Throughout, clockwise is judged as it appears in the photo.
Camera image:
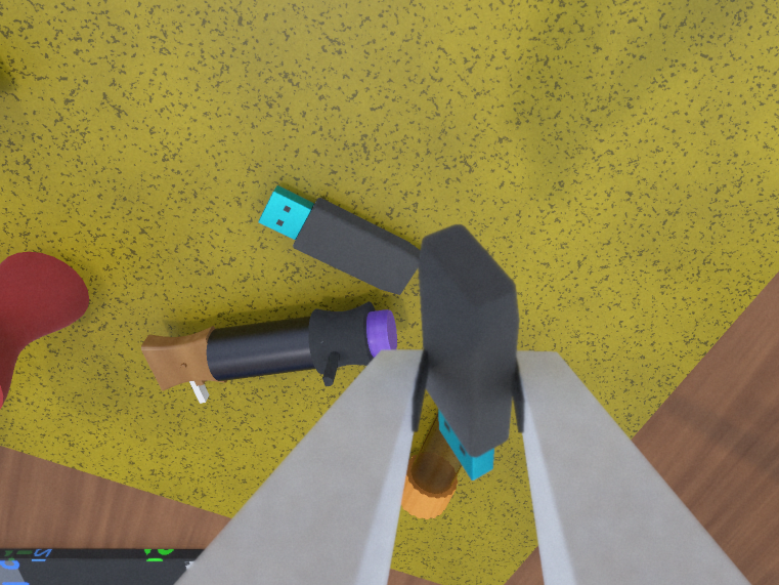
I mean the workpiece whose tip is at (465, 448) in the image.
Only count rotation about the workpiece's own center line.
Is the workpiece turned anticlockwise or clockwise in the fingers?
Anticlockwise

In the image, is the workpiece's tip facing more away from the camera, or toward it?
Away

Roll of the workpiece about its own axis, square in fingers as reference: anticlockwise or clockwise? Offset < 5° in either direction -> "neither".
Anticlockwise
